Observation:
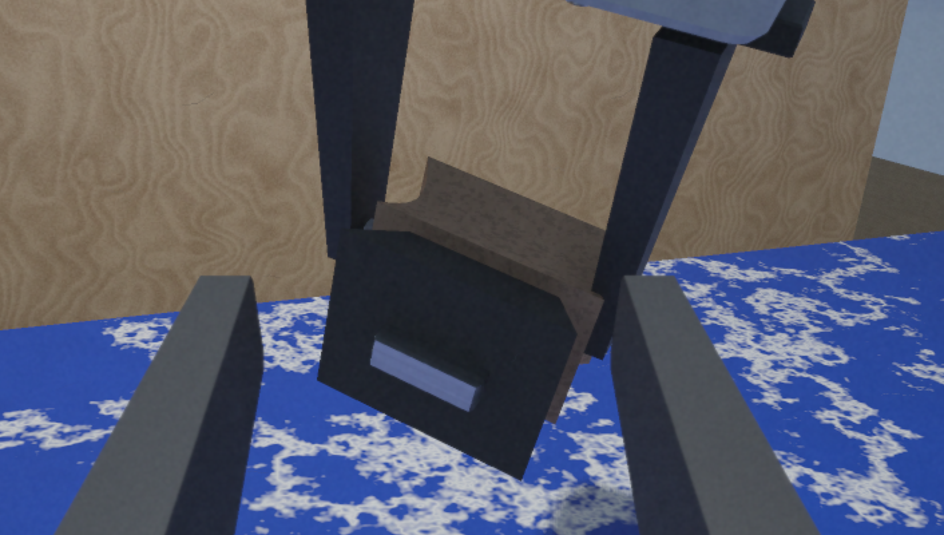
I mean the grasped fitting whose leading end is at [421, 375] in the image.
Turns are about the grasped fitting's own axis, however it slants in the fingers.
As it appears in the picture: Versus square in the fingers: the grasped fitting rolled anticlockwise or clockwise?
clockwise
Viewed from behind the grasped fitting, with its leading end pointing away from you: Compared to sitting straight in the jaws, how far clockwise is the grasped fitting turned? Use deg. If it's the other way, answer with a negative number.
-5
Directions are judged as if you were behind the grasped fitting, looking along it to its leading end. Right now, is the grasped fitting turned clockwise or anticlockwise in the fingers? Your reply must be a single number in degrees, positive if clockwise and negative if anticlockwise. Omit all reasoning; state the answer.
-5
